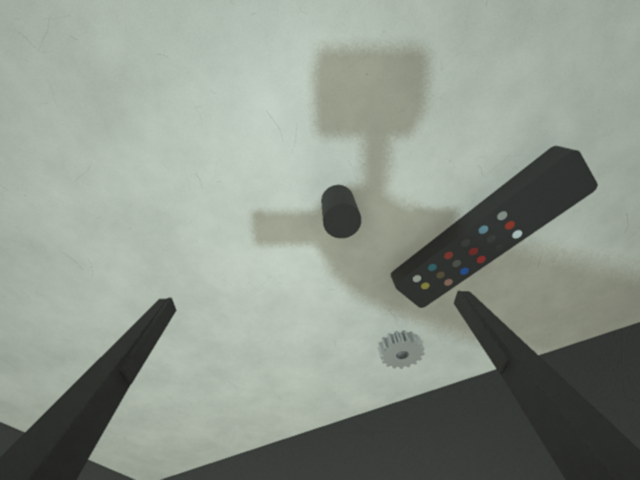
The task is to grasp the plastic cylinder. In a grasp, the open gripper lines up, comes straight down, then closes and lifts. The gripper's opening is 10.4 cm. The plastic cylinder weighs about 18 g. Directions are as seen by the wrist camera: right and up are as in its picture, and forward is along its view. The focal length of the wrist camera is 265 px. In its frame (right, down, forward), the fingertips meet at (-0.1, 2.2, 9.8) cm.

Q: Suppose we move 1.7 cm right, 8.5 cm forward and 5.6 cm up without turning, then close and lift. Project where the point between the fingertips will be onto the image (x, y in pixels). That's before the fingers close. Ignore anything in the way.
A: (343, 191)

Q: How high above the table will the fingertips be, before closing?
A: 2.2 cm

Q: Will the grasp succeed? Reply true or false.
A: false

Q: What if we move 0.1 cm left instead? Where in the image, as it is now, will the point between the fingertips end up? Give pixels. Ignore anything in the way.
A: (312, 300)

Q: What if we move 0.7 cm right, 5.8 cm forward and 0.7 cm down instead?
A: (329, 290)

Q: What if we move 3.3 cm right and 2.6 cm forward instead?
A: (388, 287)

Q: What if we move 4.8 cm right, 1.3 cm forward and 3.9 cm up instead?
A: (429, 200)

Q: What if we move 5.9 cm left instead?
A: (156, 300)

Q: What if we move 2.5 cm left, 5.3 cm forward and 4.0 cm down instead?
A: (274, 349)

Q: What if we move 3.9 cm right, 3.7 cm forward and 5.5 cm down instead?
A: (393, 391)

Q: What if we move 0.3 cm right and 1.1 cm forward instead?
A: (322, 293)
